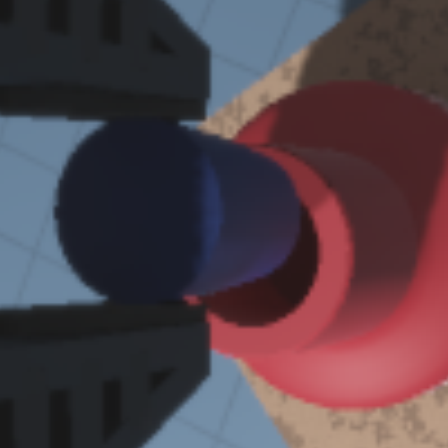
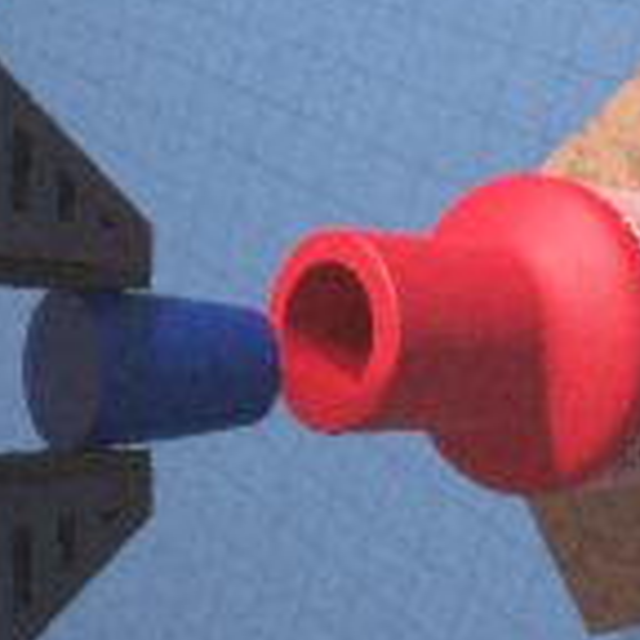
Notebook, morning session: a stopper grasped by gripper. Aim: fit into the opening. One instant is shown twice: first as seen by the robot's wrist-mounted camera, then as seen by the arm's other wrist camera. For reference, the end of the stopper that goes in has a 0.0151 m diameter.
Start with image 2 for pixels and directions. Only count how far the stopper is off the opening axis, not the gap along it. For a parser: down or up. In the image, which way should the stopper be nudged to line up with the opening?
up
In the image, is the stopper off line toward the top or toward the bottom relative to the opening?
Toward the bottom
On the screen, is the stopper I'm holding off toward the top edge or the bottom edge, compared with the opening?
bottom
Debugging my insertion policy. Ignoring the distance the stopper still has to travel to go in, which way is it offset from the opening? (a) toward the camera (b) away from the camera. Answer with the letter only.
b
